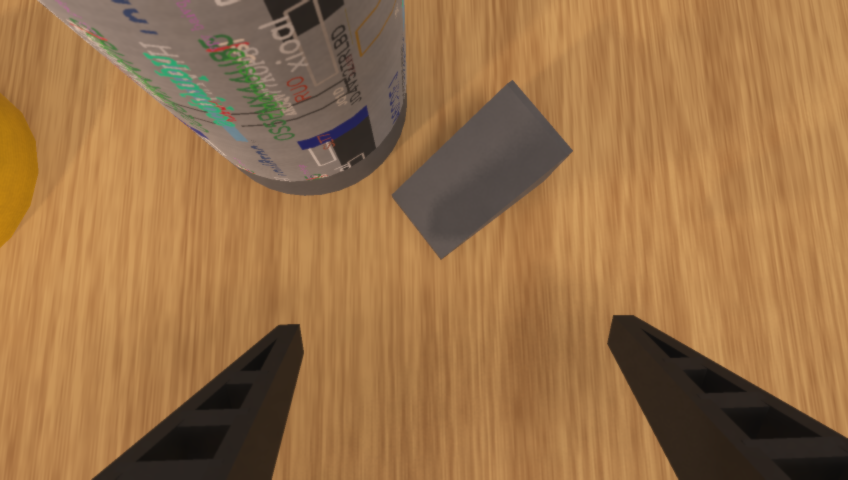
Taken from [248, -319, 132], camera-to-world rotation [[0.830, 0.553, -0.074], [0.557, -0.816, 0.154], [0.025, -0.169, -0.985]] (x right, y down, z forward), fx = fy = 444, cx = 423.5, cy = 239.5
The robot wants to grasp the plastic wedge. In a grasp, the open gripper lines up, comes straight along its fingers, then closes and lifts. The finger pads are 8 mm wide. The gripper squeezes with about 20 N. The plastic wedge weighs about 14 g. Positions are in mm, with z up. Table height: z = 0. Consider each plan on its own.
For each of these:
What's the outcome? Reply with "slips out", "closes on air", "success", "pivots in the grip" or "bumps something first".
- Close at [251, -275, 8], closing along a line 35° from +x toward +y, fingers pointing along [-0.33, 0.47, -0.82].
slips out
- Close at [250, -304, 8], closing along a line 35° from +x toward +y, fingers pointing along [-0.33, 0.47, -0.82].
closes on air
